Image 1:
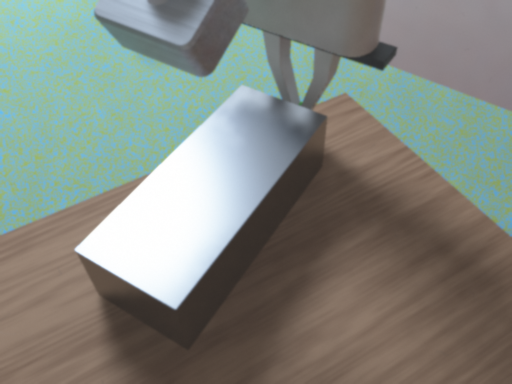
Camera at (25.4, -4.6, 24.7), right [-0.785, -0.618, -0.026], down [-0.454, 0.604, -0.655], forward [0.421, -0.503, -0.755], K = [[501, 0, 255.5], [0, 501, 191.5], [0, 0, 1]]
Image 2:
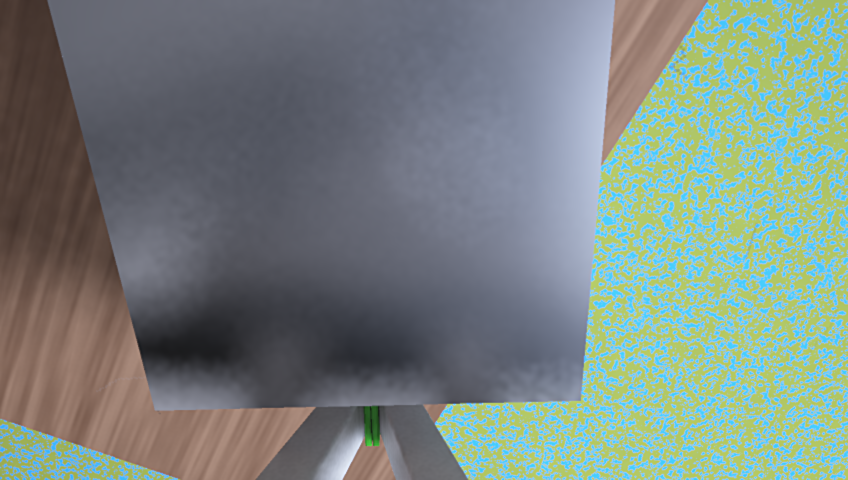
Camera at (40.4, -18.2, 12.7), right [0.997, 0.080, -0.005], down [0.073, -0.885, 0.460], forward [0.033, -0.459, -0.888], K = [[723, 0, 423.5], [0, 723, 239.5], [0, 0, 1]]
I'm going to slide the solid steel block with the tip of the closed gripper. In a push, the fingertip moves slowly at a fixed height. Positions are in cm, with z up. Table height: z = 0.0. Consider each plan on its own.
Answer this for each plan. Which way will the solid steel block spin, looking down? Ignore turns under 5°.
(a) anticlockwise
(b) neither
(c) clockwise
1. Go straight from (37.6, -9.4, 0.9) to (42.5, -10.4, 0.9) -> c
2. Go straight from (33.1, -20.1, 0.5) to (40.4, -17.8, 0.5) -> a
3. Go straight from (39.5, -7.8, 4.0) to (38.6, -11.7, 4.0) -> b
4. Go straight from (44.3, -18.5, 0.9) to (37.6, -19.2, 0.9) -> c
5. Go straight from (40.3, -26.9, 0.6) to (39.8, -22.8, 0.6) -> b
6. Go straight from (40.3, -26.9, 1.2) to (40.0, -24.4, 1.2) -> b
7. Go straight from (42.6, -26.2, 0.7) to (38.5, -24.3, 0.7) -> c
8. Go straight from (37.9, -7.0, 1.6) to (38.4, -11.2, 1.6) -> b
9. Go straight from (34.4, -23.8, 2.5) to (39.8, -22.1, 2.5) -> a
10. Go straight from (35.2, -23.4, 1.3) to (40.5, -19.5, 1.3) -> a
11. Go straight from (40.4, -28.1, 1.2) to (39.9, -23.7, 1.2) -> b
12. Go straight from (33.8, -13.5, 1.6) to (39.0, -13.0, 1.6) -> c
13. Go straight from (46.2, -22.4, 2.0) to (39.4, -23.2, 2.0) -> c
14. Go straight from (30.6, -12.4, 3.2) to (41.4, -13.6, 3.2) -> c
